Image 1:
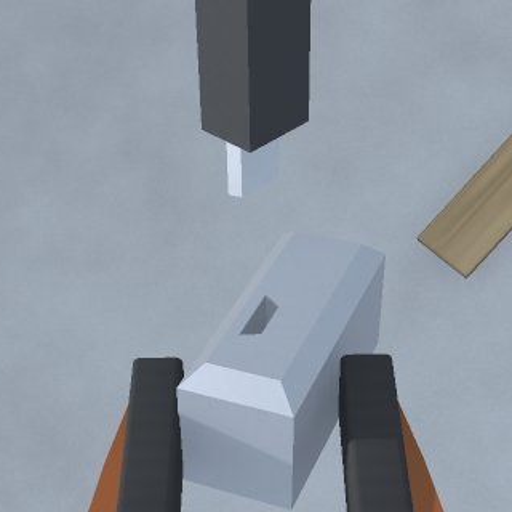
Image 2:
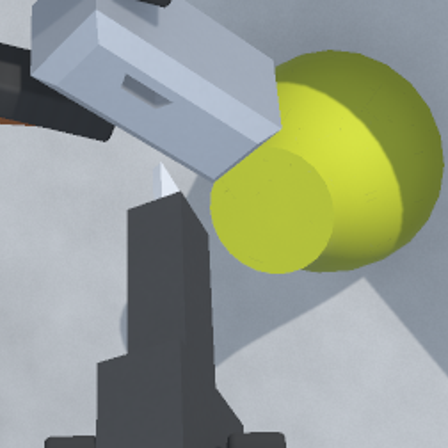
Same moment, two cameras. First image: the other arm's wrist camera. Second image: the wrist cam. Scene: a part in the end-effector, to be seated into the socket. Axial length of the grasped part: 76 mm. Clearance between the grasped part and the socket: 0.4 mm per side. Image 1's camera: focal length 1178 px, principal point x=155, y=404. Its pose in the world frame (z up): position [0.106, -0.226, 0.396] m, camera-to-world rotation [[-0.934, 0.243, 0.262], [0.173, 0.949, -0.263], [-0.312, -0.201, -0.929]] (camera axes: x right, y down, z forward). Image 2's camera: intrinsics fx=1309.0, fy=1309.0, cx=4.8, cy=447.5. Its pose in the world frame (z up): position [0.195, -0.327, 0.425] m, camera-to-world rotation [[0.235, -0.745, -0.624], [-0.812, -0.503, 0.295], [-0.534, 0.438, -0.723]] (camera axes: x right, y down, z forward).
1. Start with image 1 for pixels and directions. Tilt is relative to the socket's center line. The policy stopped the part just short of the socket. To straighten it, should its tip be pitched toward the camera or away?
Its tip should be pitched toward the camera.
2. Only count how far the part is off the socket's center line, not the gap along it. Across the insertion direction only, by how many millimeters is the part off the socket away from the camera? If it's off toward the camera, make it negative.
+2 mm
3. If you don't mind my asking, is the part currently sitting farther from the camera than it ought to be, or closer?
farther
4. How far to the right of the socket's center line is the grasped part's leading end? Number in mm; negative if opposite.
-1
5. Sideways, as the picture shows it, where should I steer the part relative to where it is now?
Further right
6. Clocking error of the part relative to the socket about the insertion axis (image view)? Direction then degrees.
CW 24 deg
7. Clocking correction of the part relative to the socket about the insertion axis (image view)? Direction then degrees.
CCW 24 deg
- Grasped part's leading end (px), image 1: x=256, y=185
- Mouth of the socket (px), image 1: x=261, y=316
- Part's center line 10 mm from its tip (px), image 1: x=254, y=98
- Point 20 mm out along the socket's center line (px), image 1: x=262, y=156
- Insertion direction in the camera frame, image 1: [0.06, 0.76, 0.64]
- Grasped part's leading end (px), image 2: x=167, y=180
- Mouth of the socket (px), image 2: x=144, y=93
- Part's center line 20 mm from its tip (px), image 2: x=170, y=305
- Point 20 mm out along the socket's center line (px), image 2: x=149, y=208
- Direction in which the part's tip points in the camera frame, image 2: [0.05, -0.83, 0.55]
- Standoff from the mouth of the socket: 15 mm
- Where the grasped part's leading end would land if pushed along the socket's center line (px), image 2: x=162, y=93
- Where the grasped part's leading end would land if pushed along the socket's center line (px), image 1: x=256, y=304
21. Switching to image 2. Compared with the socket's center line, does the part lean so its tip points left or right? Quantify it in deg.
Right, 1°
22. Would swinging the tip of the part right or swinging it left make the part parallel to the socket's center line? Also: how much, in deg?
Left, 1°
